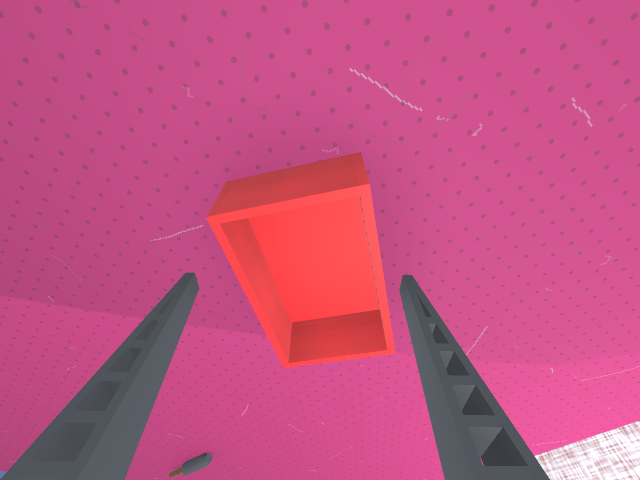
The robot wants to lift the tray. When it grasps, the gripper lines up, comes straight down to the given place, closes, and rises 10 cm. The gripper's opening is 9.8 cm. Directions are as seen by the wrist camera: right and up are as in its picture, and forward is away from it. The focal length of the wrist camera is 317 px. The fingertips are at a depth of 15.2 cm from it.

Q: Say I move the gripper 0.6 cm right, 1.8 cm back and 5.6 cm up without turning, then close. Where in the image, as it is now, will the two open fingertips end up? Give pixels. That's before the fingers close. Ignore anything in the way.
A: (193, 154) and (424, 157)

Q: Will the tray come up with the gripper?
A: No.
